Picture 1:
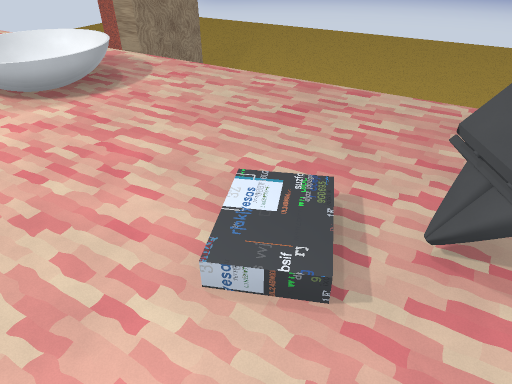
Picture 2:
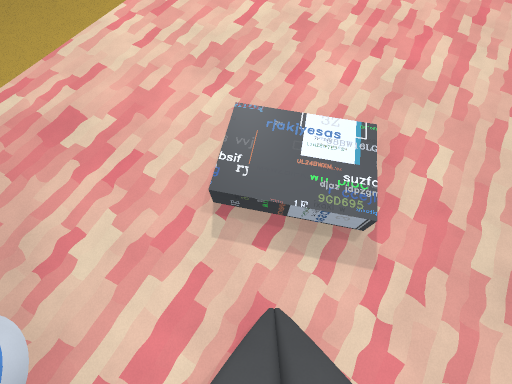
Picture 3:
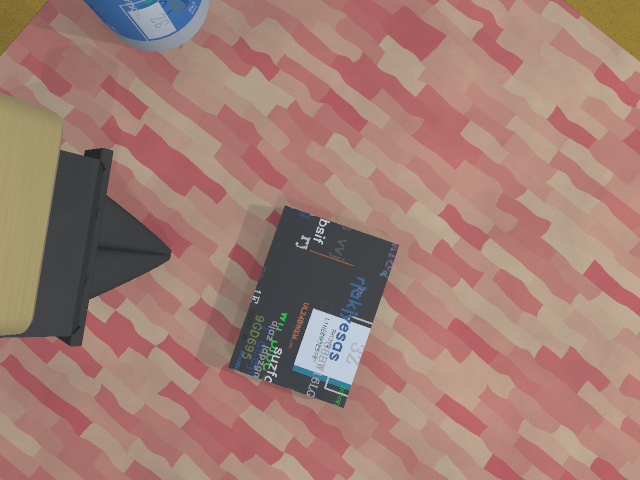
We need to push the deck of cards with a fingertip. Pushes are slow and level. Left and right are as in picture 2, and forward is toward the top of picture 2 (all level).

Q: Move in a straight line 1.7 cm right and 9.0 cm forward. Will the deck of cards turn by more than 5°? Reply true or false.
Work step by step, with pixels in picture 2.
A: The push goes from [273, 311] to [294, 163].
In picture 2, it goes mostly up.
The center of mass is at [296, 162].
The push's line passes through the center of mass.
Pushing up, through the center of mass, slides it with almost no turn.
Answer: false

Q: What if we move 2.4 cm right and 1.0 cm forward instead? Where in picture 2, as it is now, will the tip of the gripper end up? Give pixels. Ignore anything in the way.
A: [318, 291]

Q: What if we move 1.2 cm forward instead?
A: [273, 287]

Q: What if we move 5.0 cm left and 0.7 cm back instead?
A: [176, 325]

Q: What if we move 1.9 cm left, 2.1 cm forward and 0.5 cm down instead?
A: [238, 271]

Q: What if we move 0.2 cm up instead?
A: [274, 311]

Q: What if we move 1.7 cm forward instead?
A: [272, 277]
